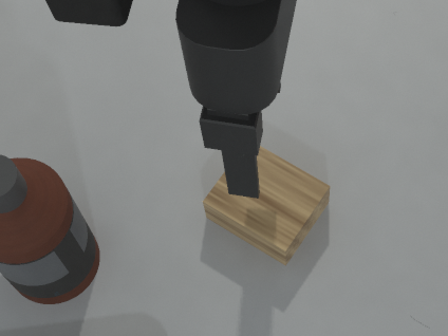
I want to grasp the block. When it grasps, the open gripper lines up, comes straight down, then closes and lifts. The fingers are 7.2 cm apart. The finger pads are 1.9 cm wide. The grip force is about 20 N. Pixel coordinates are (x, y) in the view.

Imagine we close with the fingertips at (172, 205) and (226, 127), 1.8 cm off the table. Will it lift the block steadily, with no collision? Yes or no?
No
